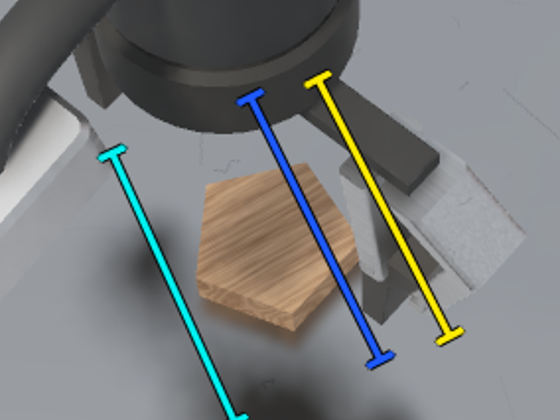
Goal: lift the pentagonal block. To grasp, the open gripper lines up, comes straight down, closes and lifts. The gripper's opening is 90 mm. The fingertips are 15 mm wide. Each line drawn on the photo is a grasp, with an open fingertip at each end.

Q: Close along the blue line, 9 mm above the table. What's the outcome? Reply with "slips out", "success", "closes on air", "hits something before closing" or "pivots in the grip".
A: success
